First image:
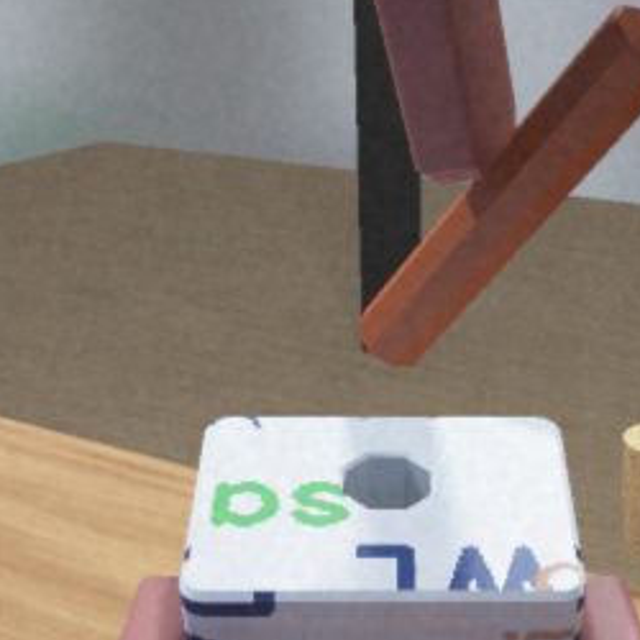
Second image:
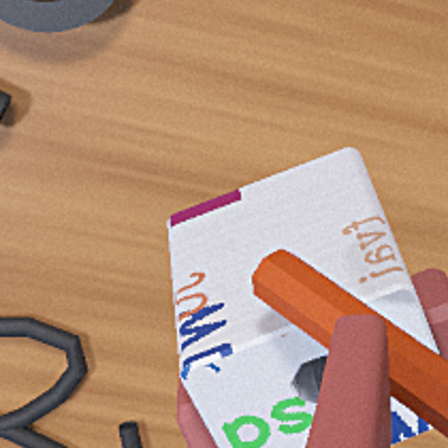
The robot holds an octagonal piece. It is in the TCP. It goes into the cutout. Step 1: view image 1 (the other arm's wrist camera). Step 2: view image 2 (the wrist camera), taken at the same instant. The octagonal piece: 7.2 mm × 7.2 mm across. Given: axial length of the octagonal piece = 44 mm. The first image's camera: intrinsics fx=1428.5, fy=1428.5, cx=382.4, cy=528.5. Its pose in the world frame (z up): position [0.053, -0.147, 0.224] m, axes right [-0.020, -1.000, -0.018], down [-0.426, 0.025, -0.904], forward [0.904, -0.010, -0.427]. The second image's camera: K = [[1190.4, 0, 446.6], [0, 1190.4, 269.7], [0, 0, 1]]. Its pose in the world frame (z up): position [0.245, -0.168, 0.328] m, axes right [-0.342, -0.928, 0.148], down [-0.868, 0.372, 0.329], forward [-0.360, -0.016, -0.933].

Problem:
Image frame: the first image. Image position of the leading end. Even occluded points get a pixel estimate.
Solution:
(387, 340)
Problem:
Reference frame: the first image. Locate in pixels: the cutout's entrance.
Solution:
(387, 479)
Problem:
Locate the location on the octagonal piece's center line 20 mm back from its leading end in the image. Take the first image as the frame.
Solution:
(492, 219)
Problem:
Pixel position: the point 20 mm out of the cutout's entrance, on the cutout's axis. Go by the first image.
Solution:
(388, 289)
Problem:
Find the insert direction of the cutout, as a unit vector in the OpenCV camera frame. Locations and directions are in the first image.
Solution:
[0.00, 0.78, 0.62]
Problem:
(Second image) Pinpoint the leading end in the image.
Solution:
(271, 272)
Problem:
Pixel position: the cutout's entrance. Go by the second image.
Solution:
(323, 382)
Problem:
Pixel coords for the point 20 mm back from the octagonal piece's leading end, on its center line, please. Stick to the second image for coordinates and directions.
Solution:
(376, 347)
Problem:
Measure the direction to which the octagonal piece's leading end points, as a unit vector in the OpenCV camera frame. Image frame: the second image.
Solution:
[-0.73, -0.47, 0.50]
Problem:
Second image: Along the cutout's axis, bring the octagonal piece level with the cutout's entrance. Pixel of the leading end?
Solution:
(269, 264)
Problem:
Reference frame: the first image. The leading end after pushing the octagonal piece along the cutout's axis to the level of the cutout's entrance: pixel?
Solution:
(387, 356)
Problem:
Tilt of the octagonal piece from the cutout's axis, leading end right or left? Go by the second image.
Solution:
left
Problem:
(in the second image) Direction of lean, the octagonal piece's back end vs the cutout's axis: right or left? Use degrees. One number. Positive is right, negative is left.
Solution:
32
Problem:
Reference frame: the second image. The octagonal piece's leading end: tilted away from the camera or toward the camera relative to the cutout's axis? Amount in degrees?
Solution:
13 degrees toward
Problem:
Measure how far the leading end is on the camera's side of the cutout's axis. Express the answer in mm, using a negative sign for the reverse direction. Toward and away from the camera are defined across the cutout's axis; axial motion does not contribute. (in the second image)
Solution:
21.4
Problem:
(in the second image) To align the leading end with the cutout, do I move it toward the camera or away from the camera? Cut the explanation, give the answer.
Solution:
away
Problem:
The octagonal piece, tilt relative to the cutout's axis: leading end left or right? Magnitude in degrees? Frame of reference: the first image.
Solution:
29 degrees left
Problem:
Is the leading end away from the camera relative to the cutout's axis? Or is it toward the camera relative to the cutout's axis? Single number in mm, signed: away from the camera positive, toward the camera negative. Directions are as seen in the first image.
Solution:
21.7
